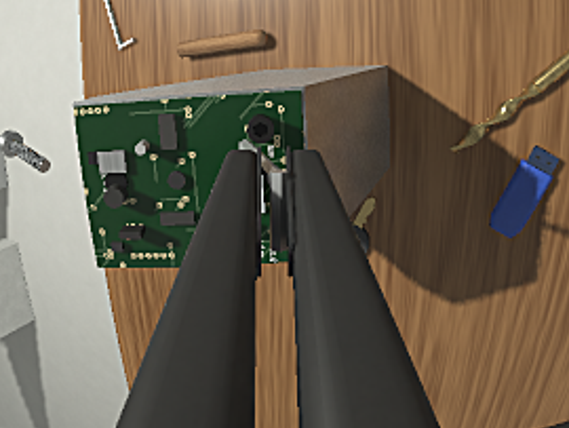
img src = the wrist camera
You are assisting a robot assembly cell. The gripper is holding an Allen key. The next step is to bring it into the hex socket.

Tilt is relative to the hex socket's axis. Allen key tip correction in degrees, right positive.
11
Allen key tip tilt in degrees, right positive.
-11
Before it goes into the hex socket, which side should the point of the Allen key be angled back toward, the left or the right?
It should be angled back toward the right.
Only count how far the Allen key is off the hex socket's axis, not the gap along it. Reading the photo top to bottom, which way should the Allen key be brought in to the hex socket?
Toward the top
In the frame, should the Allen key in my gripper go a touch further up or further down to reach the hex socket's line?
up
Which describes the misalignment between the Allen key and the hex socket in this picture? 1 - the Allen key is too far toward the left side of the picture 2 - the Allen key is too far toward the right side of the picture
1
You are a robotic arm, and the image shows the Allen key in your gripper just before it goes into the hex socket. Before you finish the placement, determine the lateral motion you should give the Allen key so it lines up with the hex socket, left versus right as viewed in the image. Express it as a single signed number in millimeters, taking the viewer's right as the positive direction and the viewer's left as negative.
+4 mm
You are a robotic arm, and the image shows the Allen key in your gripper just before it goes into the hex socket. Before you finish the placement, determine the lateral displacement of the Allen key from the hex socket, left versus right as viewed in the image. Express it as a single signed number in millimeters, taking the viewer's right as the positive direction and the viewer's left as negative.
-4 mm
